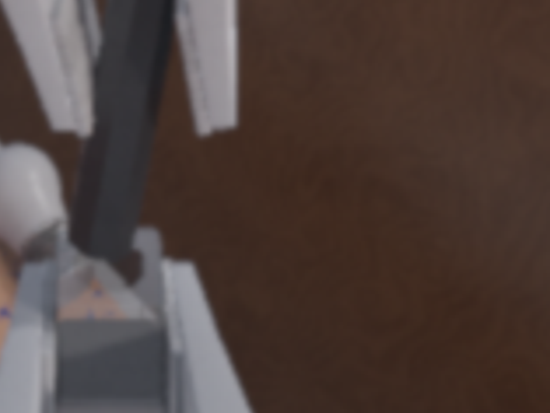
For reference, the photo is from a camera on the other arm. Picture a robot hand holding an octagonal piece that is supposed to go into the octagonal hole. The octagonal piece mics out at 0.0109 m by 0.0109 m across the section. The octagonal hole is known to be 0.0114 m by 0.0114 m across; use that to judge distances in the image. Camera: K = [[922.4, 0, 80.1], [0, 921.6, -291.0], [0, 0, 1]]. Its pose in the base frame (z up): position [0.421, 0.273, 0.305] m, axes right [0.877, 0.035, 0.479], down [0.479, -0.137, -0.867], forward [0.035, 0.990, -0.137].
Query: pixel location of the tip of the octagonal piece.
[99, 237]
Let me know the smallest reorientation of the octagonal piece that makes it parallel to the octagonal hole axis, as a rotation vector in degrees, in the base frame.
[0, -9, 0]
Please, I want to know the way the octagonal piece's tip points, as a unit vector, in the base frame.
[0.33, -0.01, -0.94]
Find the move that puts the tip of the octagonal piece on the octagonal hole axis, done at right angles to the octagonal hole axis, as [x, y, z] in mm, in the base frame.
[1.5, -0.7, 0.8]
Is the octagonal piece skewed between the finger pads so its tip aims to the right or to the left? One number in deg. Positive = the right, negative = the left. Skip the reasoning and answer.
-17.2
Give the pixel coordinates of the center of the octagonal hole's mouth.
[109, 264]
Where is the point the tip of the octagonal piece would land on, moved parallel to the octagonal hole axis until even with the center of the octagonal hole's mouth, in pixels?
[99, 261]
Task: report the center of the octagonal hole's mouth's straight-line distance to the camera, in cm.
18.0 cm
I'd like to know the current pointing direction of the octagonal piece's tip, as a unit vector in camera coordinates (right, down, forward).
[-0.16, 0.98, 0.13]
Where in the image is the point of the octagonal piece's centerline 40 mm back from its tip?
[140, 13]
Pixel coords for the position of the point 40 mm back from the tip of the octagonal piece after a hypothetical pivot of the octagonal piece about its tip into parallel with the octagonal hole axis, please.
[100, 11]
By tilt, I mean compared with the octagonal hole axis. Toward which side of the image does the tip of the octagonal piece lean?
Left
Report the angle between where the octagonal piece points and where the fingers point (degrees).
24.7°
